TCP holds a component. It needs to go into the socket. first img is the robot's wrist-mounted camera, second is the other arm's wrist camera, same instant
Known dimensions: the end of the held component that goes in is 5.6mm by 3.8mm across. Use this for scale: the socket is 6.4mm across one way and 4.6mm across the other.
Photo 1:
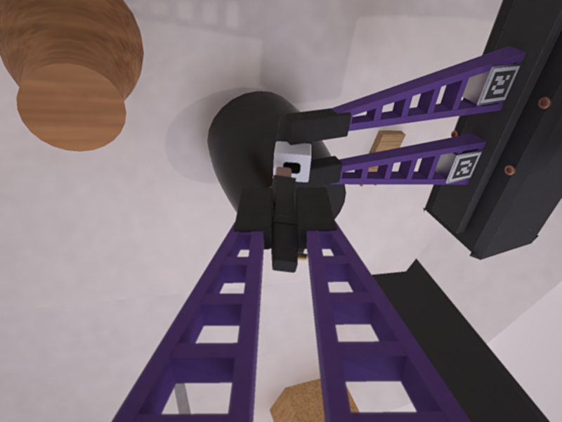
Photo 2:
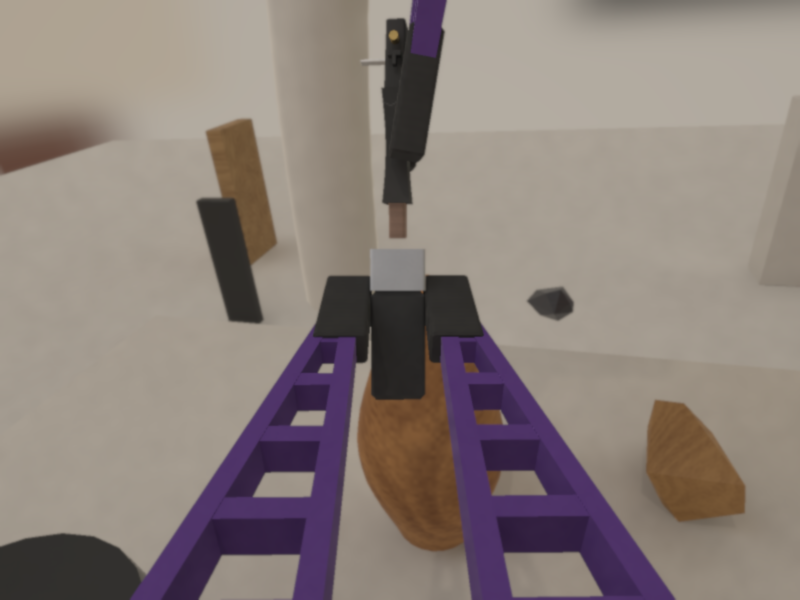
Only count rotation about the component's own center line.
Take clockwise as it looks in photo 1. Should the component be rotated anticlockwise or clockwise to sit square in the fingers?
anticlockwise
